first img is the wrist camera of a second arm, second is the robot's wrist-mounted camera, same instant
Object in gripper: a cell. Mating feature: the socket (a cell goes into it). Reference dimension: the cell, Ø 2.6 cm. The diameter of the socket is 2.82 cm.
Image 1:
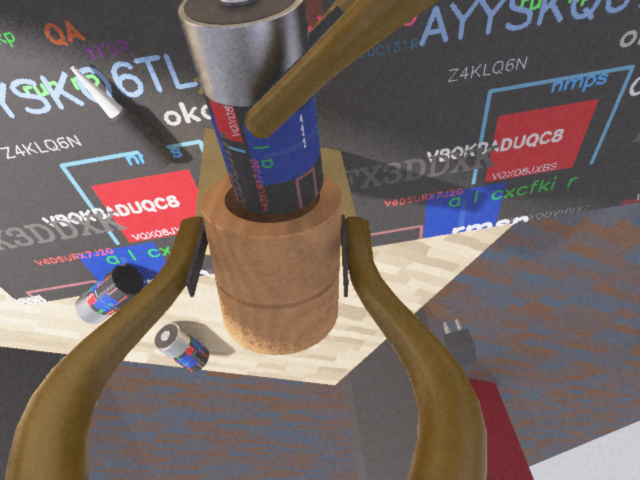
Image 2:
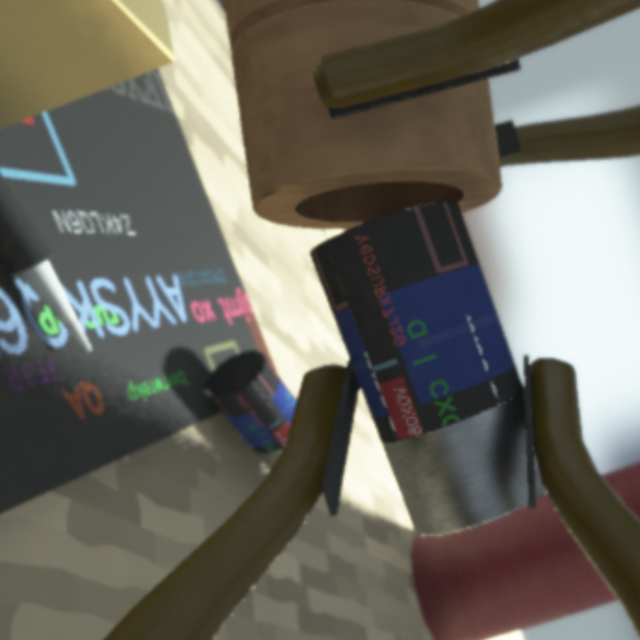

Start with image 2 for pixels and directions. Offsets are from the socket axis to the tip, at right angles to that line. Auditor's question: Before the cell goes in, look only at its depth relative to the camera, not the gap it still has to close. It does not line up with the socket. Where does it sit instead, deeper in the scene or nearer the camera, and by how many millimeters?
Nearer the camera, 2.2 mm
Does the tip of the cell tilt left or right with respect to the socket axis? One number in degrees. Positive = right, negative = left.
-12.7
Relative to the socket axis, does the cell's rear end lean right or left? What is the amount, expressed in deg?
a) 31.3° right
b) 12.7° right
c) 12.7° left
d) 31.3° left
b
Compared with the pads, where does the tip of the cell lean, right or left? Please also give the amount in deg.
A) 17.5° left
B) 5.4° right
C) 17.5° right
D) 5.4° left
A
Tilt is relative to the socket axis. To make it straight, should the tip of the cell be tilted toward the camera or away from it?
The tip should be tilted 3.1° away from the camera.
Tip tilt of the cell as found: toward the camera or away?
As found, the tip is tilted 3.1° toward the camera.
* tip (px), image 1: [278, 183]
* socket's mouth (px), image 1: [272, 196]
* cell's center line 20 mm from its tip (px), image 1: [266, 124]
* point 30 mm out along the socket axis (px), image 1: [264, 94]
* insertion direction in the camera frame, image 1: [0.00, 0.80, 0.60]
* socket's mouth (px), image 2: [381, 203]
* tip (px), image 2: [384, 227]
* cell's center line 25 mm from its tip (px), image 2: [436, 368]
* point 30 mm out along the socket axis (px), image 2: [404, 380]
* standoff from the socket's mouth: 4.4 mm
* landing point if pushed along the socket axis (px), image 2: [380, 200]
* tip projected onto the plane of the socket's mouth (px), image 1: [279, 196]
